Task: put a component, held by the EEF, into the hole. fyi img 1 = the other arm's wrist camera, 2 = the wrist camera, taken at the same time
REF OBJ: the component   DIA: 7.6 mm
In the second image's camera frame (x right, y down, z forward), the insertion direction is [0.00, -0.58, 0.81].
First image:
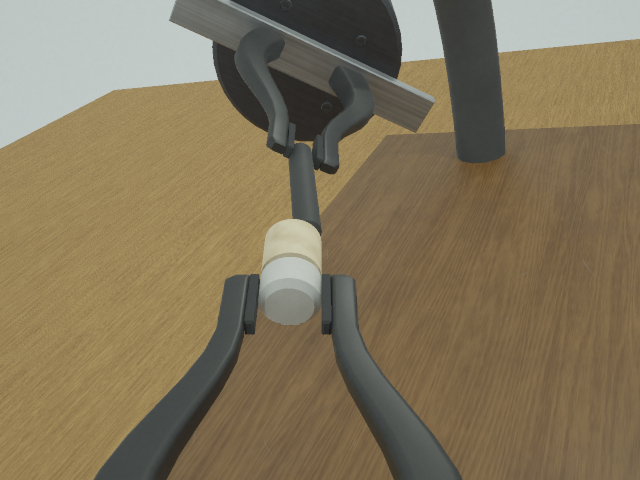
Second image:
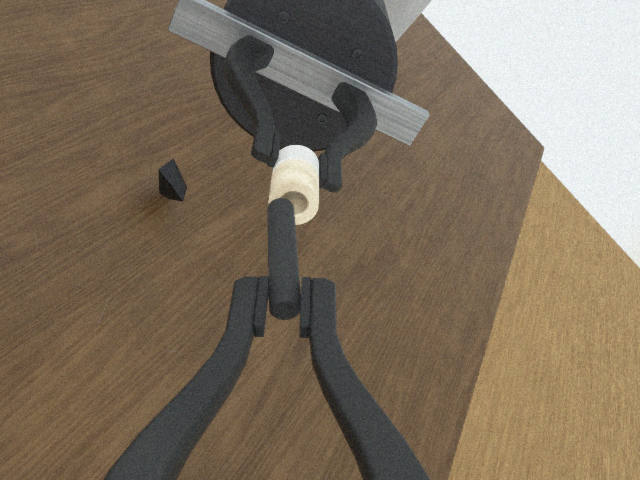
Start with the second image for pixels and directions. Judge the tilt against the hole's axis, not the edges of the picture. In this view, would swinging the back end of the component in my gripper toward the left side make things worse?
No

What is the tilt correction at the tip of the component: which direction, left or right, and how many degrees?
Right, 4.5°

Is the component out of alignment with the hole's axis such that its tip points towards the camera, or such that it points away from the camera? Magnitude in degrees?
Towards, 0.2°

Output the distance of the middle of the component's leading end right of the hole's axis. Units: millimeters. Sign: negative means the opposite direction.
-3.6

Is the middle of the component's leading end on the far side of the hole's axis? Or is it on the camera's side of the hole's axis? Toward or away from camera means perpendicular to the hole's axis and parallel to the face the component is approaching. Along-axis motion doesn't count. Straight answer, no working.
Camera's side

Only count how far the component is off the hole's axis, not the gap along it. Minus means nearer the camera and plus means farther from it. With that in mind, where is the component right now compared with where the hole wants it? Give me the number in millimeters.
-1.0 mm
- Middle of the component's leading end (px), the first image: [307, 234]
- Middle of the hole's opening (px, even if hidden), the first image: [293, 242]
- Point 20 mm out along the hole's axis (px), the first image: [295, 200]
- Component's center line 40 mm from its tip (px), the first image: [300, 157]
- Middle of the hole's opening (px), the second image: [293, 204]
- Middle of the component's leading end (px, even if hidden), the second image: [280, 207]
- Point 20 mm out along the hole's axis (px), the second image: [290, 244]
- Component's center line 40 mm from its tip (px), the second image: [285, 300]
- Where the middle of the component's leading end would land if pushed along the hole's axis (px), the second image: [281, 200]
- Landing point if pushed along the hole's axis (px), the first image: [307, 243]

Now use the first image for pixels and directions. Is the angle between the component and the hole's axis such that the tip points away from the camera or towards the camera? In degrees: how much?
Away, 1.2°
